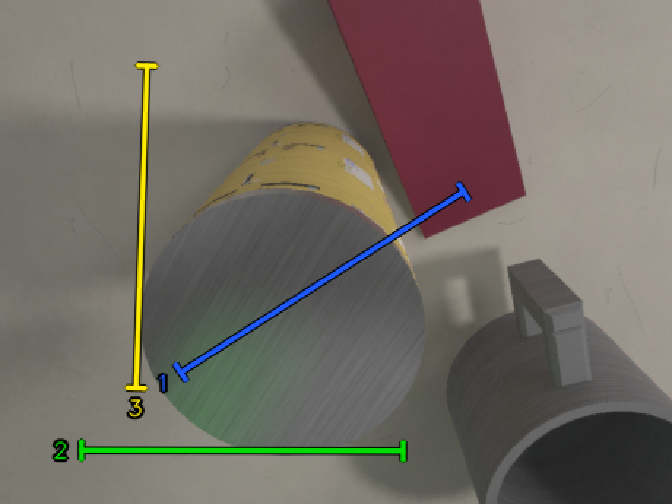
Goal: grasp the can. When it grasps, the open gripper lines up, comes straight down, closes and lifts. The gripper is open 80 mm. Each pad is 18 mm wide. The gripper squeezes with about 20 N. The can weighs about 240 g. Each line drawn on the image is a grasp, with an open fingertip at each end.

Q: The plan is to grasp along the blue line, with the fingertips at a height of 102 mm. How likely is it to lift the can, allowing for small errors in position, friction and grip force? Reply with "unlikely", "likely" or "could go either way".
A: likely
